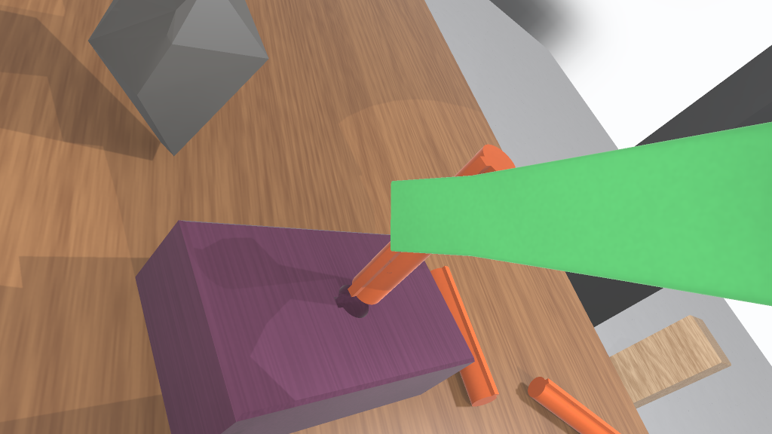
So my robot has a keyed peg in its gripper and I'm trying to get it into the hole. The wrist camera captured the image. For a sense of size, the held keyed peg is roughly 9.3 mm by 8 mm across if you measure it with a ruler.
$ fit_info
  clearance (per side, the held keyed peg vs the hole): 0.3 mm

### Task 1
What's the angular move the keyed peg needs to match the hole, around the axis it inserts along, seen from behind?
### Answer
3.9 degrees clockwise
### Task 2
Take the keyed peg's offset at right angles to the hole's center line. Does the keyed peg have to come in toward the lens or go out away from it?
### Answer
in
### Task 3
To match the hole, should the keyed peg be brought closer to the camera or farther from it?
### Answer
Closer
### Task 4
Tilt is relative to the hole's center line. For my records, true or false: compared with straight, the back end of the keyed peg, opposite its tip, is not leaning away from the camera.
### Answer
True
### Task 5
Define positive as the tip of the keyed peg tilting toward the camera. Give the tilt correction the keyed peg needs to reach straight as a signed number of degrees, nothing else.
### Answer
7.3
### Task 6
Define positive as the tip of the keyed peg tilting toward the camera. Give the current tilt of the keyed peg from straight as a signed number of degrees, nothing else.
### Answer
-7.3
